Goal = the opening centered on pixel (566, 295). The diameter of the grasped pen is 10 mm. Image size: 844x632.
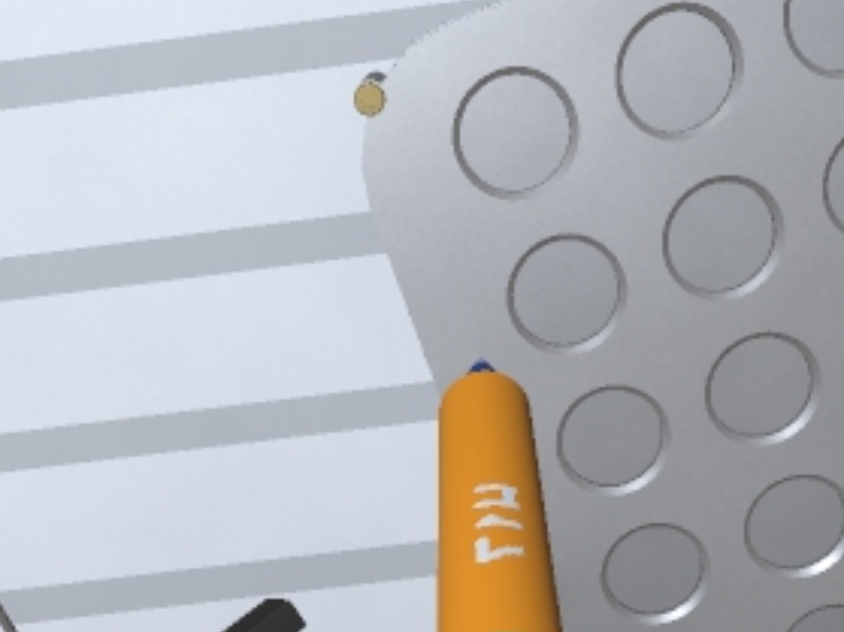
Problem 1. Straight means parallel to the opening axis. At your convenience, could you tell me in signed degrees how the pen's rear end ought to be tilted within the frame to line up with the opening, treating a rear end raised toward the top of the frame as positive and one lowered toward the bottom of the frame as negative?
+7°

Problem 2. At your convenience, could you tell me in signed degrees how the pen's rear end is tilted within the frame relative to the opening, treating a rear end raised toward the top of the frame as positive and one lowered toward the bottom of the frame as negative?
-7°

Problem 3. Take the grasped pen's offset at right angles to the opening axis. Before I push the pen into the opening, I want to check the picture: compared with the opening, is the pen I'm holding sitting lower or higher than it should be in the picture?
higher

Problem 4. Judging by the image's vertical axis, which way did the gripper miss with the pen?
Up

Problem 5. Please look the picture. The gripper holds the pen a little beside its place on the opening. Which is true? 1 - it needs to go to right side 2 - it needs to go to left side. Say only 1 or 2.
1

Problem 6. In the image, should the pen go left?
No

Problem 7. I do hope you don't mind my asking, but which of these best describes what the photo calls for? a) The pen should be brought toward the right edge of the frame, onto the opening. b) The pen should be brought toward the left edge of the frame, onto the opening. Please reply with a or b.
a
